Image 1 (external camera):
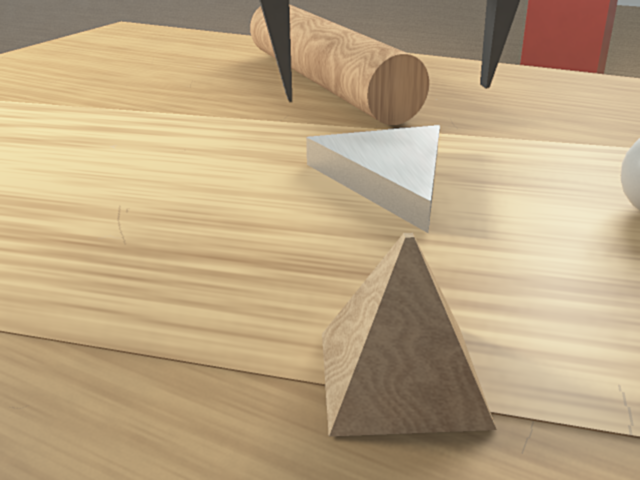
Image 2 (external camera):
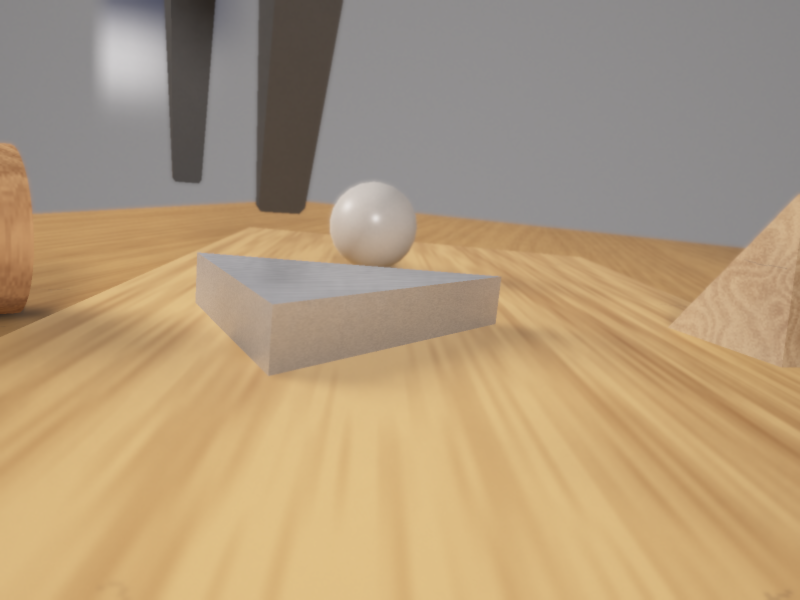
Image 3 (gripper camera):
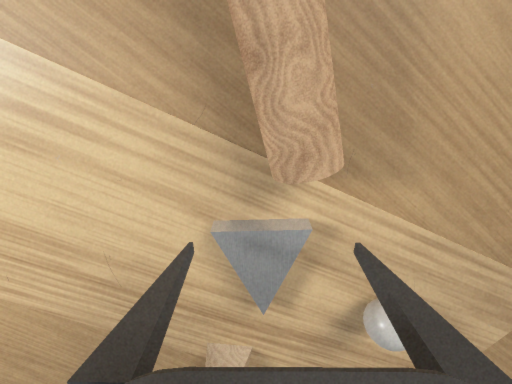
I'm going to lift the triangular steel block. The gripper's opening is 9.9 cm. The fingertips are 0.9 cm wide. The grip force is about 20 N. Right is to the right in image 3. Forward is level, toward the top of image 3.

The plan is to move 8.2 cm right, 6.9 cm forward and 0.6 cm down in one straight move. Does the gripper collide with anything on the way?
Yes

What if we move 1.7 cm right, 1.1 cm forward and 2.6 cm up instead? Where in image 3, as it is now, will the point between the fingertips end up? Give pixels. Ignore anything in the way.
(313, 262)

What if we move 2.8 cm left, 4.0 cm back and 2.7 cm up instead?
(226, 331)
